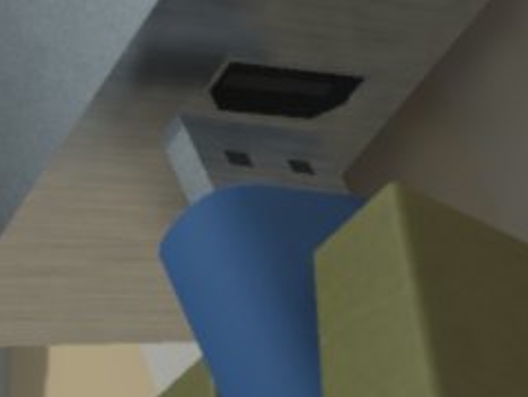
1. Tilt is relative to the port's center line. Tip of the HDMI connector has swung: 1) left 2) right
2
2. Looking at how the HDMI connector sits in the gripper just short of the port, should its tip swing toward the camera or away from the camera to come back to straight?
Its tip should swing 3° toward the camera.
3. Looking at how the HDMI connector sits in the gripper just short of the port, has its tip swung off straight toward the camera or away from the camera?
Its tip has swung 3° away from the camera.
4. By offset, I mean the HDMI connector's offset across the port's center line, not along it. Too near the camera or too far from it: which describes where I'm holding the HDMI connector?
Too near the camera.
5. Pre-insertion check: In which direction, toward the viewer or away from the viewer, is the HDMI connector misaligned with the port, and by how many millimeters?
Toward the viewer, 3.3 mm
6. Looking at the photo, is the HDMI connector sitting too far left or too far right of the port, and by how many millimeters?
Too far left, 5.1 mm
